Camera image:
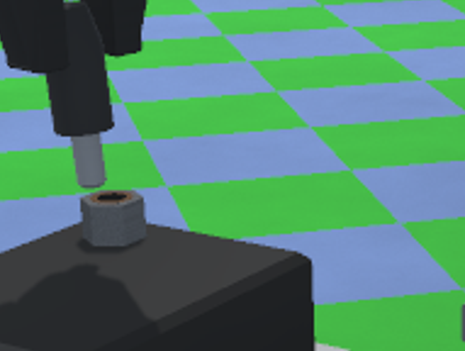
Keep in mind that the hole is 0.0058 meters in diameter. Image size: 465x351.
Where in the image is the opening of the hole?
[111, 197]

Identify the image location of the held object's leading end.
[92, 185]

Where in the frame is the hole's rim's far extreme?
[111, 193]

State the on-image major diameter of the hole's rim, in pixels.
30 px

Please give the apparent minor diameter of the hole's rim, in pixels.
8 px

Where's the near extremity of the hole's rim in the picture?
[112, 201]

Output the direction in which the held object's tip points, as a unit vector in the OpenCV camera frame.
[0.08, 0.92, 0.38]

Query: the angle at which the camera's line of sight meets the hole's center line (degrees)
74°

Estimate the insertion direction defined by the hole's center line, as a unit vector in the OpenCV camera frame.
[0.02, 0.92, 0.38]

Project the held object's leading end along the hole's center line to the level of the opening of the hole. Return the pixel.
[95, 213]

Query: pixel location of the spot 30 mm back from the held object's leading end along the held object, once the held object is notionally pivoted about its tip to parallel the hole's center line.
[78, 25]

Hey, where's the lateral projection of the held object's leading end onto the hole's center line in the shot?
[109, 171]

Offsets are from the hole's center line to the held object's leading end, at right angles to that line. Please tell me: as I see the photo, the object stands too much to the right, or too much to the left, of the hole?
Too much to the left

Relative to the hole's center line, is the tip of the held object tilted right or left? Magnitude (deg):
Right, 3°

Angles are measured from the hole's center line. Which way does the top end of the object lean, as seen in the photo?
Left

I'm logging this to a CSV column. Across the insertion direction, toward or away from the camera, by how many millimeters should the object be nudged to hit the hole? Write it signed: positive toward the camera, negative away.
-9.8
